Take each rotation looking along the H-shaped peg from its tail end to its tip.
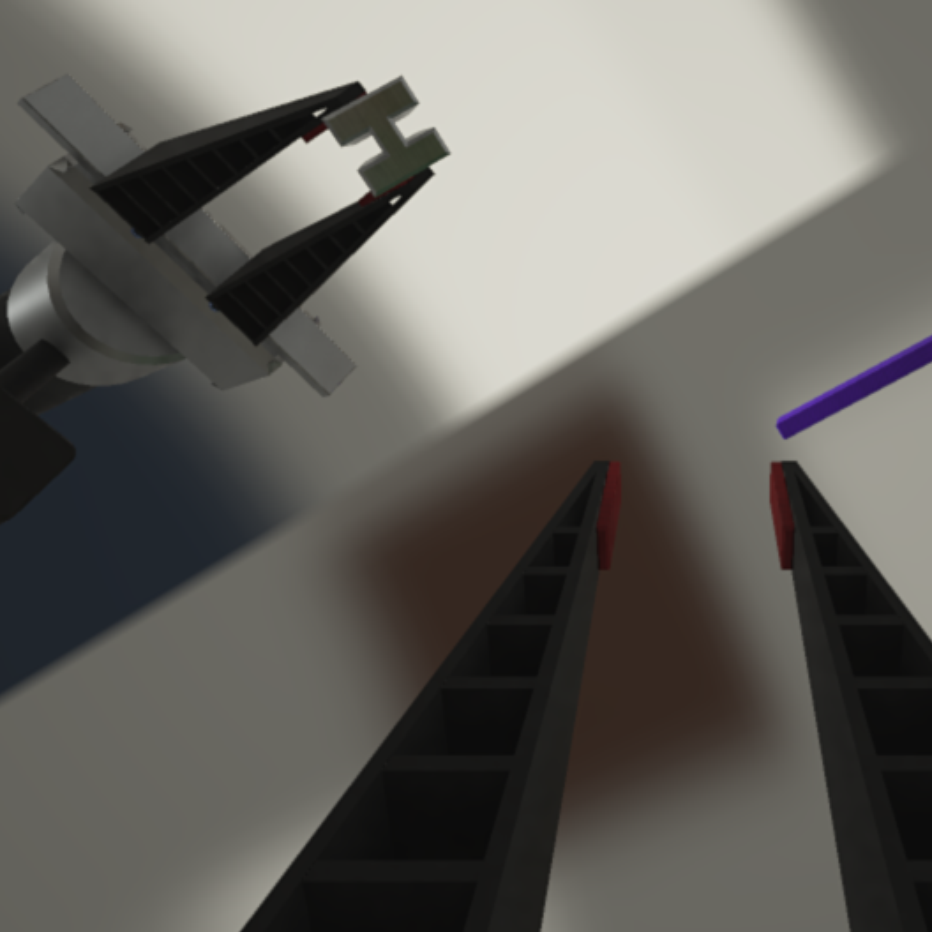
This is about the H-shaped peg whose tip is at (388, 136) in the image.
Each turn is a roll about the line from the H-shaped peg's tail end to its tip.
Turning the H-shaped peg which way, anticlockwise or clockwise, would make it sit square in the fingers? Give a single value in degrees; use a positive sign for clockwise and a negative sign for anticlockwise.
+7

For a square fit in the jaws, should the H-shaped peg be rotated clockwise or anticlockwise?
clockwise
